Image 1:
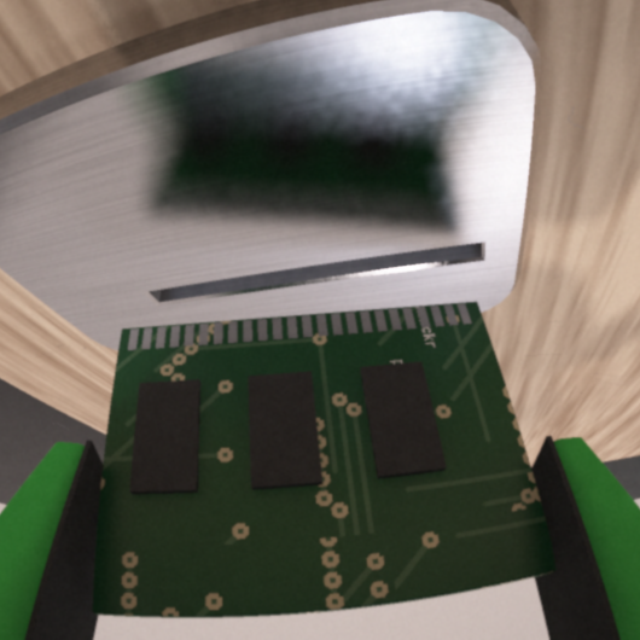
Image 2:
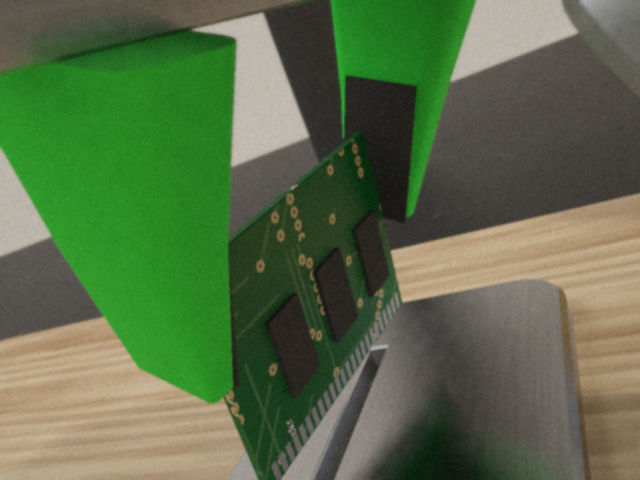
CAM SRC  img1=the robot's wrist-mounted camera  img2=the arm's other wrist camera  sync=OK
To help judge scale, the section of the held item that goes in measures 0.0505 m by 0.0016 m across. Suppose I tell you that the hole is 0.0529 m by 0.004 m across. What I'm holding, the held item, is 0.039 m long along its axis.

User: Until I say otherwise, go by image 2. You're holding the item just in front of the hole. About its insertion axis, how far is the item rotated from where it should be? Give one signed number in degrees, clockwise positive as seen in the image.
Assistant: +14°

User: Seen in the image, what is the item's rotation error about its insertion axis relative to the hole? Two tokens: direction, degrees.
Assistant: clockwise 14

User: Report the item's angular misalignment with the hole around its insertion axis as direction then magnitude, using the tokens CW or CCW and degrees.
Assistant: CW 14

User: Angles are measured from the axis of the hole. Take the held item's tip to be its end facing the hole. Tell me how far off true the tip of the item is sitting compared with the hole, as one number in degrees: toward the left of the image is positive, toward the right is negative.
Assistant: 4°

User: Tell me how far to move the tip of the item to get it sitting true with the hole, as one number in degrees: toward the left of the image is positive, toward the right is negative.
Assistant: -4°

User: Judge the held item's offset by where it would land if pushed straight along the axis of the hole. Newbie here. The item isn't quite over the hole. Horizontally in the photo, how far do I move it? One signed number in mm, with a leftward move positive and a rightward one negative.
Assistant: +3 mm

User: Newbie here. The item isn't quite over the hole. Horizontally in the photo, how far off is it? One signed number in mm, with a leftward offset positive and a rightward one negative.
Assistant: -3 mm

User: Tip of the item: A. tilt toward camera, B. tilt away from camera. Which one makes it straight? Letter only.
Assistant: A

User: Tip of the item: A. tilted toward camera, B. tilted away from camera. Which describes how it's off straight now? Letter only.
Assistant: B

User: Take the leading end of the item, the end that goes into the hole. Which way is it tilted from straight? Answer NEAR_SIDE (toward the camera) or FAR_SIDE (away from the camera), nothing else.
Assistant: FAR_SIDE

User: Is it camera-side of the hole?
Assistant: Yes.

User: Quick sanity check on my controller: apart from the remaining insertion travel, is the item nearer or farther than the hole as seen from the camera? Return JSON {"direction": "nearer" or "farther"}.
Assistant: {"direction": "nearer"}
